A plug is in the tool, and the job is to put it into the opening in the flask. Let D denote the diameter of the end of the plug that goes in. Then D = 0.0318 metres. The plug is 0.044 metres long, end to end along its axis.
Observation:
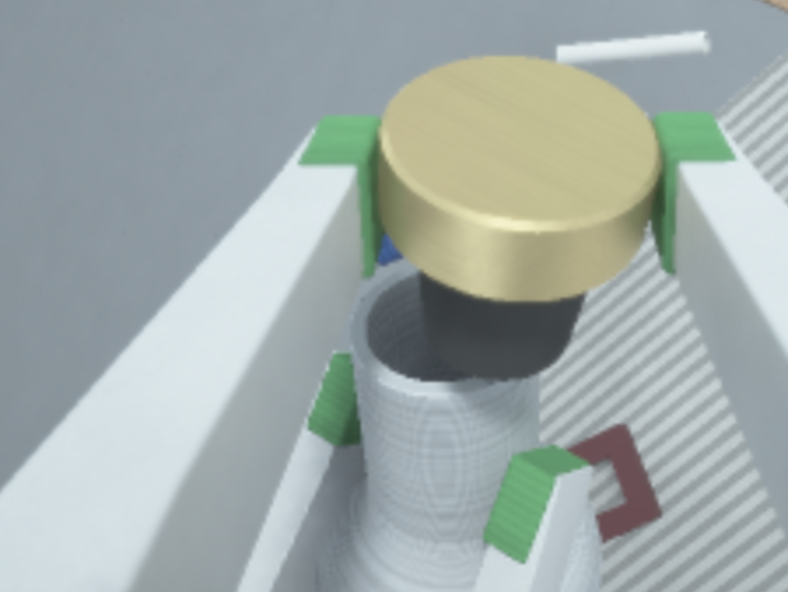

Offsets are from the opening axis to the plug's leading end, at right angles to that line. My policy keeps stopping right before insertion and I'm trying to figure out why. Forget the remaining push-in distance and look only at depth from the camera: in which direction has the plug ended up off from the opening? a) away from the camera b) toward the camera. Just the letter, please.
b
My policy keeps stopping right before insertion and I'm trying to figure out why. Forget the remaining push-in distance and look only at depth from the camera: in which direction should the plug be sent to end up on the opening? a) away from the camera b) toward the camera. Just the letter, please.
a
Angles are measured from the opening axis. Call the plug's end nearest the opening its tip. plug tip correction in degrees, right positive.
6
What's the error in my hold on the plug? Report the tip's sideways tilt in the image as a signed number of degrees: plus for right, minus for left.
-6°
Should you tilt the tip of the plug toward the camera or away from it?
toward
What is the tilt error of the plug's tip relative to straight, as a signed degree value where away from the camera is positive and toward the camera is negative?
+4°
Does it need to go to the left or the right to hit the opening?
left
